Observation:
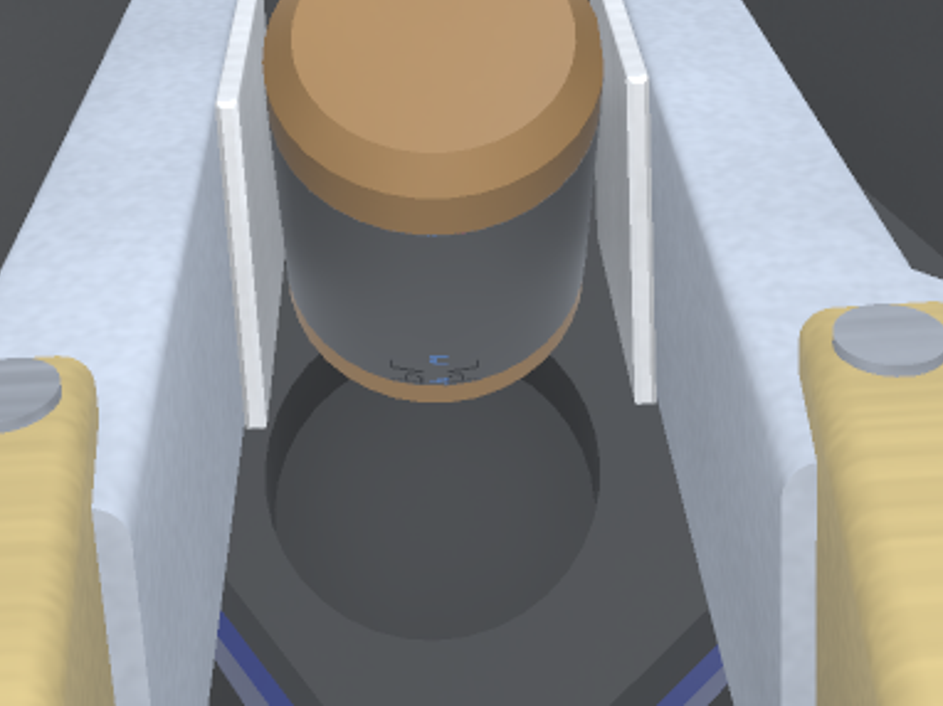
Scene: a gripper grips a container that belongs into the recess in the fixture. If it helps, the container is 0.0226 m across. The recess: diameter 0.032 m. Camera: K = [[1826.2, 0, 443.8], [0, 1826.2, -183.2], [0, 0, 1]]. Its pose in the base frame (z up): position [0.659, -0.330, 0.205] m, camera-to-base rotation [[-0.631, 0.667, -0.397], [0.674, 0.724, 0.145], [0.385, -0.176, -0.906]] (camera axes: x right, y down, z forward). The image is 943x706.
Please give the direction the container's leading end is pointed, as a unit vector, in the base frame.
[0.18, 0.61, -0.77]
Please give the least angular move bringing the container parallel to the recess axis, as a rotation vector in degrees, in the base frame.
[-1, 2, 2]
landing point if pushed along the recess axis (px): [444, 483]
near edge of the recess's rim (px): [440, 639]
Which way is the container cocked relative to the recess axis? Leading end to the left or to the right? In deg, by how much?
1.0° left
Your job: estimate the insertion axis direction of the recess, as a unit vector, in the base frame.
[0.13, 0.59, -0.79]
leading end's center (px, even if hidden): [435, 277]
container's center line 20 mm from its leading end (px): [434, 129]
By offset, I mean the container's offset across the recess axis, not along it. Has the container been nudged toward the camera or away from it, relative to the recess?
Toward it
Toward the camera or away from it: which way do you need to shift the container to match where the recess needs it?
Away
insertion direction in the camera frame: [0.02, 0.65, 0.76]
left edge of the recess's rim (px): [265, 473]
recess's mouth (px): [432, 464]
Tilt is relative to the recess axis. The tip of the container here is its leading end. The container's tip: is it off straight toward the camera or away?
Toward, by 3.1°.
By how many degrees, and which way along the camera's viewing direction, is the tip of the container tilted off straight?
3.1° toward the camera
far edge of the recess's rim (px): [425, 308]
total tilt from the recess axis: 3.2°
